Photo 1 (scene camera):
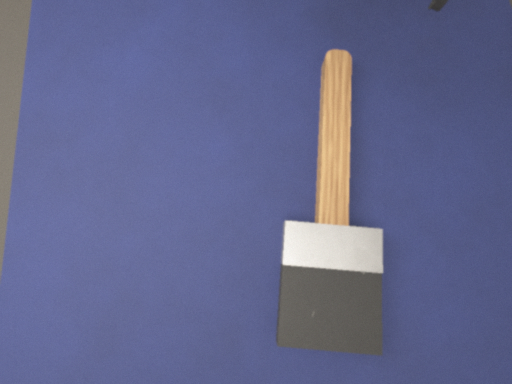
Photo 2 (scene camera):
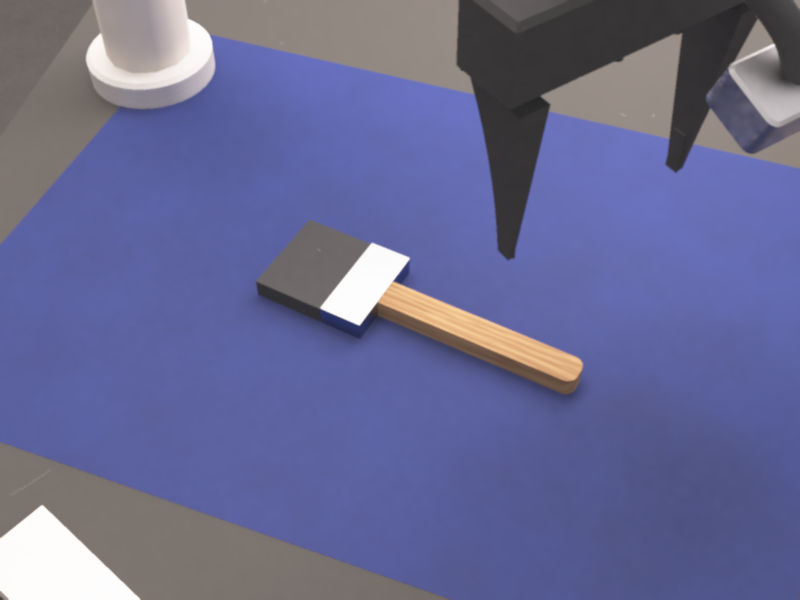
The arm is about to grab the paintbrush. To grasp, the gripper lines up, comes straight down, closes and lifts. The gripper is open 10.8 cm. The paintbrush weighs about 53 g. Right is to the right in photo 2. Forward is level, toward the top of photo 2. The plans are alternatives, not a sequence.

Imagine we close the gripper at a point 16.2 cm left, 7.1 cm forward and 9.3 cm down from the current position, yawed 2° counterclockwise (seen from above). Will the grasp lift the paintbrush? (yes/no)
no

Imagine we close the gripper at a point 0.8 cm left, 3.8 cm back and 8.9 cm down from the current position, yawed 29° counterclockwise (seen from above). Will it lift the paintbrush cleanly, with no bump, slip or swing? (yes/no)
yes

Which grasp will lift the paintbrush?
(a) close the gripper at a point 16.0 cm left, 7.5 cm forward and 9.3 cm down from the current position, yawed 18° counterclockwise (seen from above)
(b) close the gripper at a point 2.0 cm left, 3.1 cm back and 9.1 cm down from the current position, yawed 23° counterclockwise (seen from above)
(b)

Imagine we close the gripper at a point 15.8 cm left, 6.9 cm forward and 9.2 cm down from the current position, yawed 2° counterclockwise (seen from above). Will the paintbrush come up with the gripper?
No.

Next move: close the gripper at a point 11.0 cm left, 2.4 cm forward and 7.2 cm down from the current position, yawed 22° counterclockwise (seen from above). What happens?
The fingers miss it, and close on air.

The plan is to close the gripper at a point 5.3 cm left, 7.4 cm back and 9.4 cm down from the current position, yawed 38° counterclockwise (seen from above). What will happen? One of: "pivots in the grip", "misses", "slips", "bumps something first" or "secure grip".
bumps something first

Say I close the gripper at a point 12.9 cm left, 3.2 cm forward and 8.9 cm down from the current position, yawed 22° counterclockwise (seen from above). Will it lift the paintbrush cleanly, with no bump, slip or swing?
Yes.

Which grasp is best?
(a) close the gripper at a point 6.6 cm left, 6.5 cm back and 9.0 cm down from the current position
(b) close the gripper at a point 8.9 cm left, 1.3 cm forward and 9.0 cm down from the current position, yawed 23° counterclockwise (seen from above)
(b)

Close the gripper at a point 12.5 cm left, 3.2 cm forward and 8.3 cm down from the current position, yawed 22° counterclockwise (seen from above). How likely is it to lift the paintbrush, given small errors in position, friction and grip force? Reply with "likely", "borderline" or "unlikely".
borderline

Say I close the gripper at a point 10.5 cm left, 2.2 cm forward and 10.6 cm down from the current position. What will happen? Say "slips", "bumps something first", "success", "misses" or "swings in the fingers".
bumps something first
